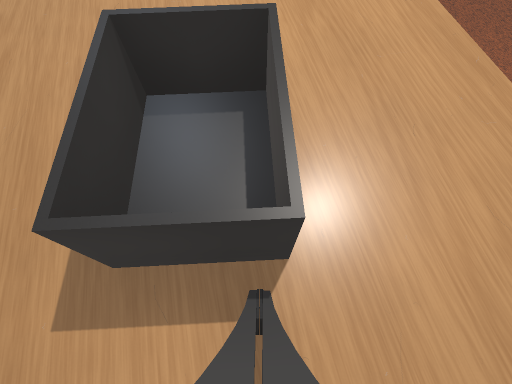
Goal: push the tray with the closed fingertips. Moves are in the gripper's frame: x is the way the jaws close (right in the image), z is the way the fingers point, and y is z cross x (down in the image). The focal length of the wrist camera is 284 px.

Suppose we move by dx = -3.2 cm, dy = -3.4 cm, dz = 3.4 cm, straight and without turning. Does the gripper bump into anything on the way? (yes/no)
yes

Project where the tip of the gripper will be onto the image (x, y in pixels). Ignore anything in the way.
[199, 194]

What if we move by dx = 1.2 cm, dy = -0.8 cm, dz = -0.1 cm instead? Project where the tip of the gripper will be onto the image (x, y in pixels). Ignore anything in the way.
[288, 282]

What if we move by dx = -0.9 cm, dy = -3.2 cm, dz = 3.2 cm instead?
[243, 201]
